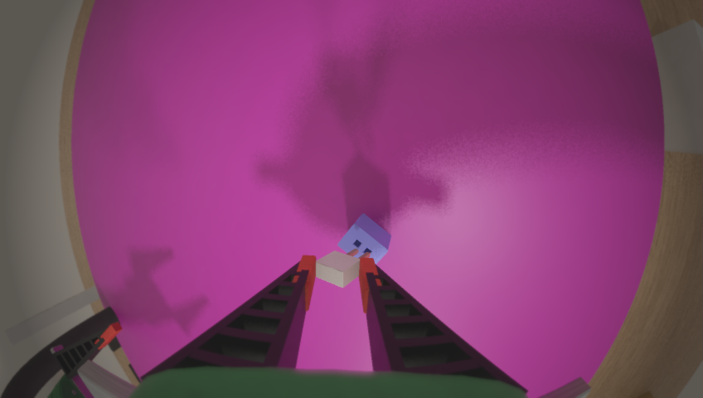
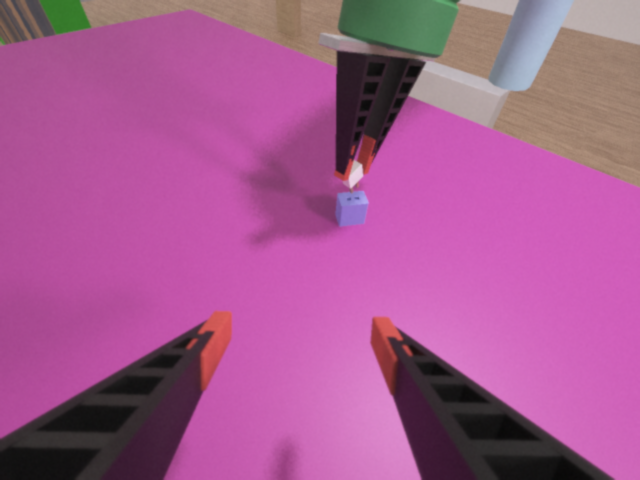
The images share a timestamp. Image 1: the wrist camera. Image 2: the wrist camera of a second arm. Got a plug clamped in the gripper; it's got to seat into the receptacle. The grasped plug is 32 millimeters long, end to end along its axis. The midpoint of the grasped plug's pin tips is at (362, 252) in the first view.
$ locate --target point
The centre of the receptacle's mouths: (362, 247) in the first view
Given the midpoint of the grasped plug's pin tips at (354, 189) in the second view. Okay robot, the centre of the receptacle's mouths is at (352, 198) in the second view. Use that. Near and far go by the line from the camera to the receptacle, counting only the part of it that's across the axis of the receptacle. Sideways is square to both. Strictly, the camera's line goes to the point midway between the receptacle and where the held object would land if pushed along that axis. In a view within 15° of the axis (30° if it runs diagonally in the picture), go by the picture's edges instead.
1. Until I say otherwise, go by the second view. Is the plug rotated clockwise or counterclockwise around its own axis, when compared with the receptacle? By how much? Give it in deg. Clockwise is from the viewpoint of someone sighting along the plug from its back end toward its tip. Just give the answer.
counterclockwise, 34 degrees

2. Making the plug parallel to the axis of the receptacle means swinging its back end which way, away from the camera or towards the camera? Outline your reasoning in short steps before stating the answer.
If it were straight, the plug would be seen about 51° from end-on
It's seen about 34° from end-on
Its back end leans 51 - 34 = 17° towards the camera, so its tip points away from the camera
Answer: away

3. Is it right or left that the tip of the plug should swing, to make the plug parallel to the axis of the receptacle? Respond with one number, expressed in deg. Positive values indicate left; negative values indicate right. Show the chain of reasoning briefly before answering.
Tip at (354, 189)
30 mm back along its center line: (351, 169)
If it were straight, that would be at (358, 162)
The difference has a component of 5.8 px left
At about 1.15 px/mm, that's 5.8 / 1.15 = 5.0 mm
Its back end leans asin(5.0 / 30) = 10° that way, so its tip points right
Answer: 10

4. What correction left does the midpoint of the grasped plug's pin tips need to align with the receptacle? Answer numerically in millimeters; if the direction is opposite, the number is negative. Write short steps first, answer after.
Tip at (354, 189), receptacle at (352, 198)
Gap along the axis ≈ 9.3 mm
Pushed straight in, it lands at (353, 196)
Its miss has a component of 0.3 px right
Scale that way ≈ 1.04 px/mm
Offset = 0.3 / 1.04 = 0.3 mm
Answer: 0.3

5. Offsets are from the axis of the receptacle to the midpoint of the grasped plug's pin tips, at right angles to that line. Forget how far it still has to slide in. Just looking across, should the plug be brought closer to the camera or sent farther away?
closer

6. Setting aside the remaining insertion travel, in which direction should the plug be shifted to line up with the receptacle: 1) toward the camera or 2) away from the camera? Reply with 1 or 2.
1
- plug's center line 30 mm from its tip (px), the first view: (330, 273)
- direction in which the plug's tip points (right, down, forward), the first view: [0.55, -0.17, 0.82]
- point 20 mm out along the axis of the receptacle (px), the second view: (355, 181)
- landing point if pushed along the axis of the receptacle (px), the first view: (365, 246)

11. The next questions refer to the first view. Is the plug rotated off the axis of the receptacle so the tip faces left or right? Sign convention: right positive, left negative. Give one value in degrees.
18

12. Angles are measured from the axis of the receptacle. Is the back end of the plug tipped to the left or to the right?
left

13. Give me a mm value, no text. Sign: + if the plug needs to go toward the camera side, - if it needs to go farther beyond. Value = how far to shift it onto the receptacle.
-1.5

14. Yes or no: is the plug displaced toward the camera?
Yes
